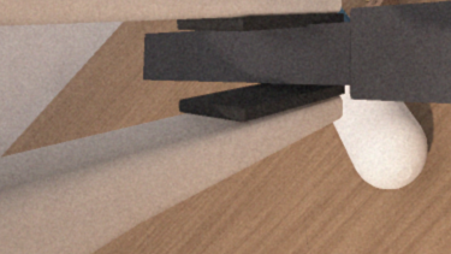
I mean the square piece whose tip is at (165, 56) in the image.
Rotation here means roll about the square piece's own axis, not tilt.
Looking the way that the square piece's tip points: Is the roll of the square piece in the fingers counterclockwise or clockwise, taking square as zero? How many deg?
Clockwise, 6°
